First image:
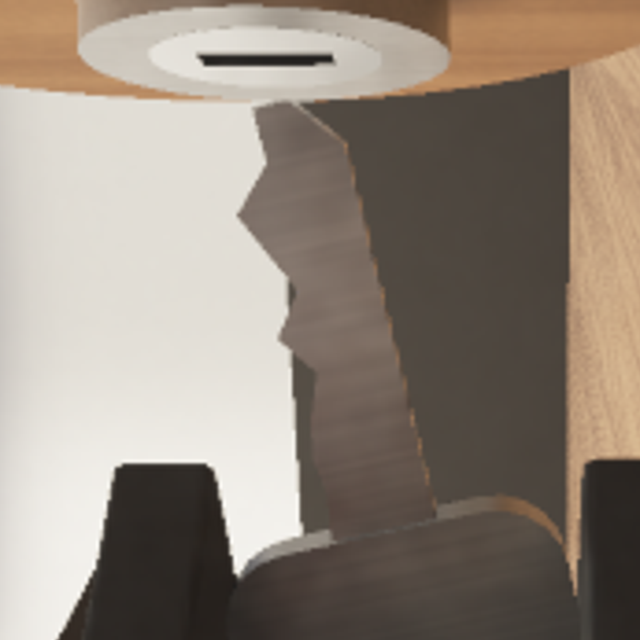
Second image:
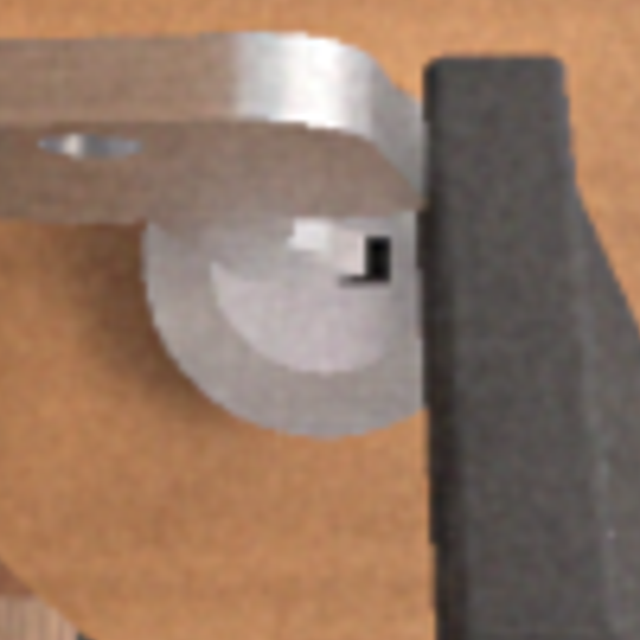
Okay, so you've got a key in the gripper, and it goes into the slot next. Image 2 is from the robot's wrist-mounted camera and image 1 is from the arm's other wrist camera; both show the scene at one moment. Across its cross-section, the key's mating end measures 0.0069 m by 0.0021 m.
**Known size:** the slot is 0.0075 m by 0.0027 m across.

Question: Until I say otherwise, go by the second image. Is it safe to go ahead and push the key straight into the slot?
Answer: No. Tilt the key's back end 12° to the right and 17° toward the bottom of the picture, pivoting on its tip. Then push it straight in.
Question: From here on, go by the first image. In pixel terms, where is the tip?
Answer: (271, 103)
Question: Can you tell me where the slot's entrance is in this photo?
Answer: (266, 58)
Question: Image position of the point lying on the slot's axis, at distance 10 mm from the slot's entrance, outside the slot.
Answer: (270, 239)
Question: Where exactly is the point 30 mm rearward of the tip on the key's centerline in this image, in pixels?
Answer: (398, 592)
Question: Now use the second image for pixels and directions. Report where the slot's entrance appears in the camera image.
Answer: (325, 260)
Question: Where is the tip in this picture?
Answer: (321, 269)
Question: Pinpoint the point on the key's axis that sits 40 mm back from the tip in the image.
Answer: (113, 119)
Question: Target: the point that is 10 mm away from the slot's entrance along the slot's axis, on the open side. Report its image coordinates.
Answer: (326, 289)
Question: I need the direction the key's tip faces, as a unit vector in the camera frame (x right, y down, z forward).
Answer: [0.20, 0.15, 0.97]
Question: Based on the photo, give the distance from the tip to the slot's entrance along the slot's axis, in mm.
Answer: 2.5 mm
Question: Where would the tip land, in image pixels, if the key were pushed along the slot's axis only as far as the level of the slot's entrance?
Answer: (320, 262)
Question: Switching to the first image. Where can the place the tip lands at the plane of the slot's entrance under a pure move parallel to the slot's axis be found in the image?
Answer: (271, 57)
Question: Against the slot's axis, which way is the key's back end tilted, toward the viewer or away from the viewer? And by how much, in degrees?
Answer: Away, 16°
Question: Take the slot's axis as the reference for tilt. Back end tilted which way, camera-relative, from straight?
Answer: Away from the camera.
